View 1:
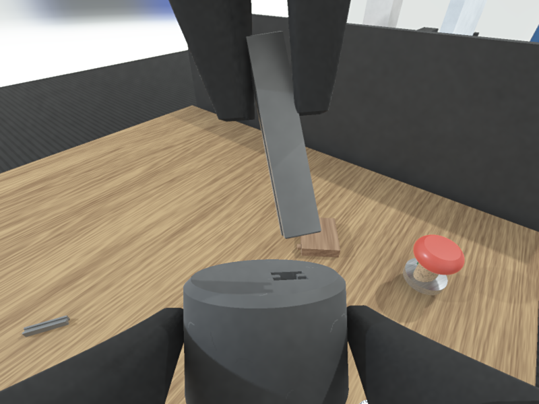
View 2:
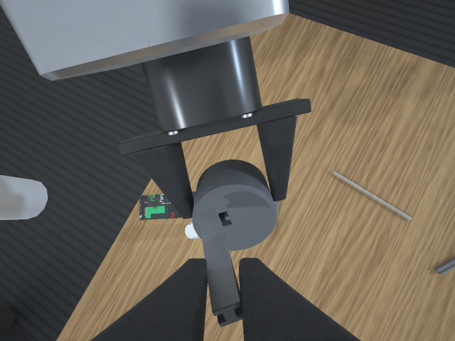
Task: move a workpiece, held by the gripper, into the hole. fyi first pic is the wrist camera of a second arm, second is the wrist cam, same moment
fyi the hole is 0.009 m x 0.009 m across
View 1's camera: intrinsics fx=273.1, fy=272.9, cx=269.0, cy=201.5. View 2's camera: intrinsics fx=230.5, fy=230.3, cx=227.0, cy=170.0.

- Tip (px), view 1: [300, 233]
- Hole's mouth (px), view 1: [288, 275]
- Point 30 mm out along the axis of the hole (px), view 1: [286, 165]
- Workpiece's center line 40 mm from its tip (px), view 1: [266, 59]
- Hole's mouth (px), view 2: [221, 220]
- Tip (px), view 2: [210, 216]
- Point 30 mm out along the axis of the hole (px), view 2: [221, 270]
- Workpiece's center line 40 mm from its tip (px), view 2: [227, 302]
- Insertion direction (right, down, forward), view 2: [-0.03, -0.48, 0.88]
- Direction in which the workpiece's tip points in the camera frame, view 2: [-0.19, -0.43, 0.88]
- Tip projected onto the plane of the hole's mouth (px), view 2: [210, 199]
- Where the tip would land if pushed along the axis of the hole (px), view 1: [301, 290]

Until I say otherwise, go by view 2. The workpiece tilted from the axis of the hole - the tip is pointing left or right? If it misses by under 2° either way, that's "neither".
Left

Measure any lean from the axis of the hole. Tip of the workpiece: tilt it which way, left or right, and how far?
9° to the right

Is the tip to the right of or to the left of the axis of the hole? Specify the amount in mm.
Left, 5.2 mm

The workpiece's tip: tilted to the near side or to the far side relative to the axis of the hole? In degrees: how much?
Far side, 3°

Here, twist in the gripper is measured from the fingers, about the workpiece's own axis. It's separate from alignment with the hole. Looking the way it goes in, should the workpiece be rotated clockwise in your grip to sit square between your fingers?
Yes

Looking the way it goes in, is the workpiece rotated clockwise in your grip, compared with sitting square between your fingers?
No

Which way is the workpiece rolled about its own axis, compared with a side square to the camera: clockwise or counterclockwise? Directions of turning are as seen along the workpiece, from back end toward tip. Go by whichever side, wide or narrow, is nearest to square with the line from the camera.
Counterclockwise

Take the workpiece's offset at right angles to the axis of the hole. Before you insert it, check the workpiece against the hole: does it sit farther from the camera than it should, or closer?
Closer

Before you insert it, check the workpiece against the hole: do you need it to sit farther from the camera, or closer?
Farther

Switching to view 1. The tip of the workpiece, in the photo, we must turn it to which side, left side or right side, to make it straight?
left

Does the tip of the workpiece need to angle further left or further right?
Further left
